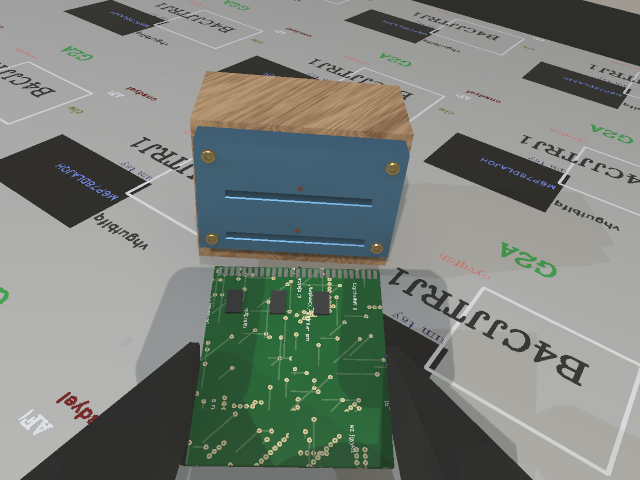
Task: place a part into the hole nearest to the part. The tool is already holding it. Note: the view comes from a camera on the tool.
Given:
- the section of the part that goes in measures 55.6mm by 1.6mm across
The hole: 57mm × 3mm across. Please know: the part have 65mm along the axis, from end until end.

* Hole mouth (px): [299, 198]
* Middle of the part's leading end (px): [297, 268]
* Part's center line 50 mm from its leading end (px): [292, 412]
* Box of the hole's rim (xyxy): [225, 190, 372, 206]
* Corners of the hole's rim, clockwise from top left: [225, 190], [372, 199], [371, 206], [225, 197]
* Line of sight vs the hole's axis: 36°
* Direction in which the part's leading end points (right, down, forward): [0.00, -0.78, 0.62]
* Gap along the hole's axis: 38.3 mm
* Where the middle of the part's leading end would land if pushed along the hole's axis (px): [298, 202]
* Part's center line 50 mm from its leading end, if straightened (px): [294, 394]

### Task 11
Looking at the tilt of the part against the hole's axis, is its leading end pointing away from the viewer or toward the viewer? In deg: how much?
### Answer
Toward, 12°

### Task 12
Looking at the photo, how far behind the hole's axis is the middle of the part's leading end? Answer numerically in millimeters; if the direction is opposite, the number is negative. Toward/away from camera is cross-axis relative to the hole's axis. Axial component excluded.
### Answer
1.9

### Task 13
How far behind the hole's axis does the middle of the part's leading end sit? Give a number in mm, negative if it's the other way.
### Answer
1.9

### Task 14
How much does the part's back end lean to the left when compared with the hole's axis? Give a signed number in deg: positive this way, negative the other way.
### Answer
1

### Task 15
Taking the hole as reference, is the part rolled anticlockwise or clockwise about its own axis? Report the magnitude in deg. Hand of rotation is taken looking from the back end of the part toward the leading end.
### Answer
Anticlockwise, 3°

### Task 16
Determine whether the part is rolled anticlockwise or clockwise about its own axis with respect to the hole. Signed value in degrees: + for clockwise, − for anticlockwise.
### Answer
-3
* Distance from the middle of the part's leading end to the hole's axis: 1.9 mm
